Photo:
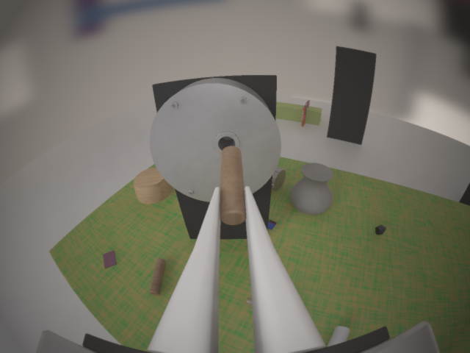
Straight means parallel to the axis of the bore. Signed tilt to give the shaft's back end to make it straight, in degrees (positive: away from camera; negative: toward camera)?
-11°
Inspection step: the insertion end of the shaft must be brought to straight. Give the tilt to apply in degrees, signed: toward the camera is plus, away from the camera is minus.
-11°
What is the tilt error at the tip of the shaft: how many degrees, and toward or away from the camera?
11° toward the camera
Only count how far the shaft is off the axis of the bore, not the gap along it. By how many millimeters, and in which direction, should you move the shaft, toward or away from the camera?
7 mm away from the camera
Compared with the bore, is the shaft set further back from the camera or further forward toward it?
Further forward
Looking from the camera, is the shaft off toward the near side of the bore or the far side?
Near side
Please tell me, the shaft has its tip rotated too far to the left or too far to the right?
Too far to the left.
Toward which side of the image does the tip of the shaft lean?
Left
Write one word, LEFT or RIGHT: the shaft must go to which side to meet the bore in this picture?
LEFT
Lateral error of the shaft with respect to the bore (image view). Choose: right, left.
Right
